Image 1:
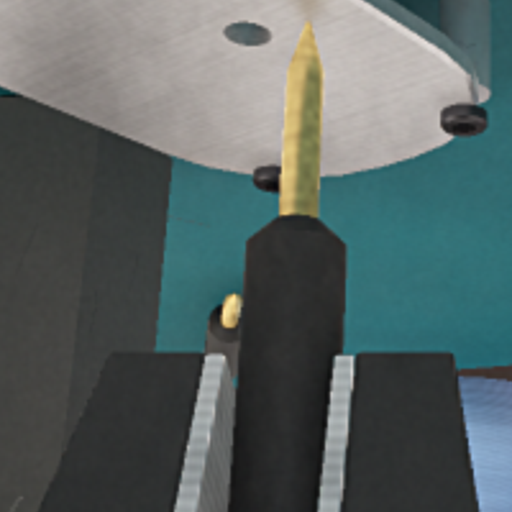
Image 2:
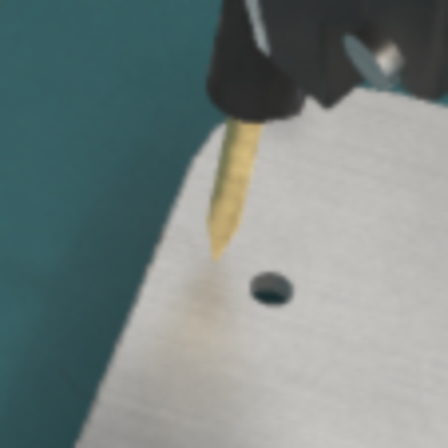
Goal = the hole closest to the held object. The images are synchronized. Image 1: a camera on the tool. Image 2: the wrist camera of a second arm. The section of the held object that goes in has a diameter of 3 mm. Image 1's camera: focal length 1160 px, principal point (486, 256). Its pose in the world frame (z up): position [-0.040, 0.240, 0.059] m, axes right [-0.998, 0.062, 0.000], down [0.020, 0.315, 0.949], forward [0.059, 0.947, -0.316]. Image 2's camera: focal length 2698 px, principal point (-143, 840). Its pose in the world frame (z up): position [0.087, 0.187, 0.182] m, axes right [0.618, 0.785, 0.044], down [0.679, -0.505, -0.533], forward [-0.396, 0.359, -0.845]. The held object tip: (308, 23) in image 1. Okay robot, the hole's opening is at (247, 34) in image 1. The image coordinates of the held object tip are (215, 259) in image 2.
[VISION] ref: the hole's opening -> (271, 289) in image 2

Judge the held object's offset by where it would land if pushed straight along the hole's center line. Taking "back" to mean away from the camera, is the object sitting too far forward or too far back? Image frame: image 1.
too far forward
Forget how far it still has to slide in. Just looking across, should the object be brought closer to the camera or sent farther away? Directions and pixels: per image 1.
farther away
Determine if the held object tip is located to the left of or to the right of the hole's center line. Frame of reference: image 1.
right
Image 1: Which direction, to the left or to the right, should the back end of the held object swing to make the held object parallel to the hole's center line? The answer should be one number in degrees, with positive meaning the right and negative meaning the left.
0
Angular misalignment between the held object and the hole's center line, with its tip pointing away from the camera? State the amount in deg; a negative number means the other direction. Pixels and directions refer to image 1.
0
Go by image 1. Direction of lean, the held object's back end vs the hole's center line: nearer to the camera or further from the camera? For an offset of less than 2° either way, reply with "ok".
ok
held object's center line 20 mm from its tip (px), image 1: (296, 259)
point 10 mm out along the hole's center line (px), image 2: (292, 204)
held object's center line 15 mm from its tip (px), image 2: (244, 127)
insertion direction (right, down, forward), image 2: [-0.04, 0.53, 0.85]
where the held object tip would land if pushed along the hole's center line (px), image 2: (214, 260)
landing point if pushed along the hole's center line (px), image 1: (308, 21)
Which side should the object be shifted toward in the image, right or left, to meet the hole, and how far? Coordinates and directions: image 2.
Right, 5.3 mm
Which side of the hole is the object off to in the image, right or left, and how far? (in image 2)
Left, 5.3 mm
